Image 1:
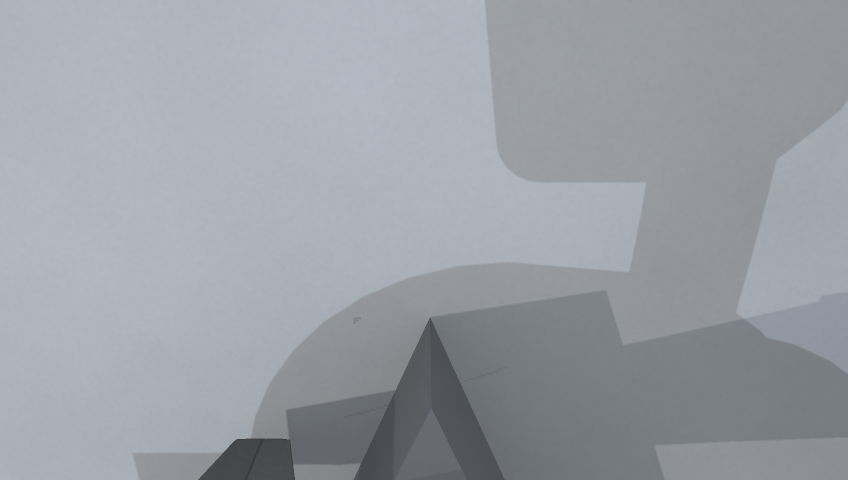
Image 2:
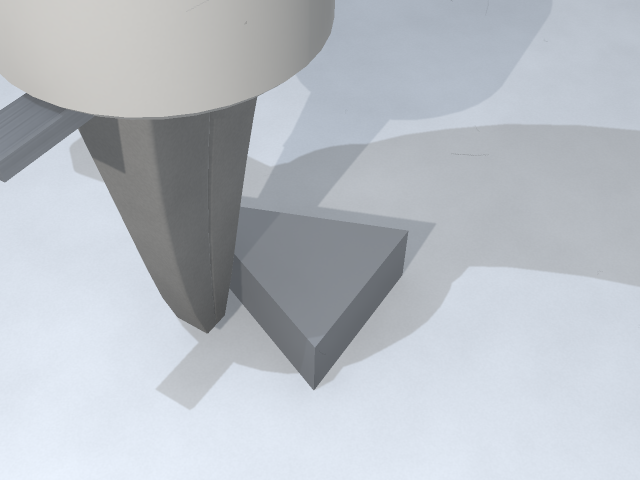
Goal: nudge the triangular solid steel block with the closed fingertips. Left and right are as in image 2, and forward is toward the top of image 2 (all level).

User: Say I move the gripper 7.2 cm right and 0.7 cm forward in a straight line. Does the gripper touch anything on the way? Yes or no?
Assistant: Yes
